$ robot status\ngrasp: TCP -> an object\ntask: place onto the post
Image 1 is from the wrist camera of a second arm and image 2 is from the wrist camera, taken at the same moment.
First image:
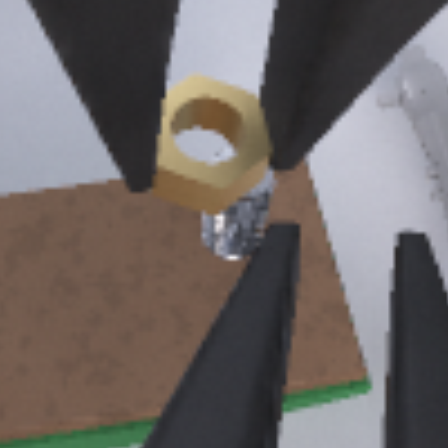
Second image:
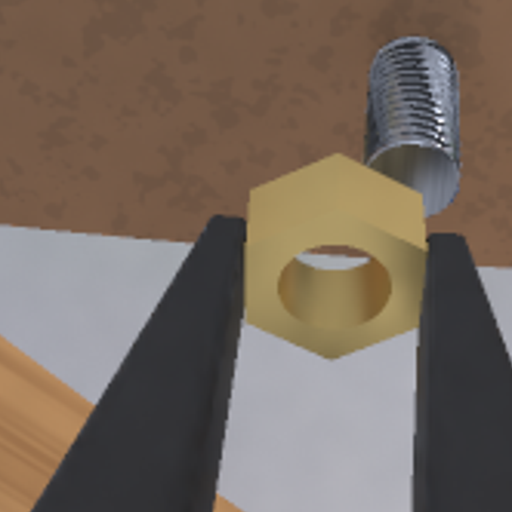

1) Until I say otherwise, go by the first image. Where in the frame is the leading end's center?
(200, 159)
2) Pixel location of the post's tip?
(243, 170)
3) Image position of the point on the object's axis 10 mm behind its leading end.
(208, 130)
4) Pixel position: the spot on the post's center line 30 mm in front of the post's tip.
(260, 75)
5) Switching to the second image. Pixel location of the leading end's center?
(334, 229)
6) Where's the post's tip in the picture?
(411, 181)
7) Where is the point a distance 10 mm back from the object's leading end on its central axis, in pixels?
(334, 287)
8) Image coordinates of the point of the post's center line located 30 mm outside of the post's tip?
(406, 350)
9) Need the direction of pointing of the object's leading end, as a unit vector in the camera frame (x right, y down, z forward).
[0.00, -0.51, 0.86]
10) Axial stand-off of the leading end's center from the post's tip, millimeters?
8.6 mm
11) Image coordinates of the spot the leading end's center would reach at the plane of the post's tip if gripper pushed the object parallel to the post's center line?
(338, 186)
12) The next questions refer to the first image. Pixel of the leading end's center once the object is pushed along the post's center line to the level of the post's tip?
(198, 184)
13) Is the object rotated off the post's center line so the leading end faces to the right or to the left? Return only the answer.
Left
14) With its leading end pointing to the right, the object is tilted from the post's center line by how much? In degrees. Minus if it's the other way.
-3.9
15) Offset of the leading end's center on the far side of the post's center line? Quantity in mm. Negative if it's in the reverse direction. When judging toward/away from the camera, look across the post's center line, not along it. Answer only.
-4.1
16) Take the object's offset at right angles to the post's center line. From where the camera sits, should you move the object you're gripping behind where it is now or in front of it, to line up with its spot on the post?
Behind
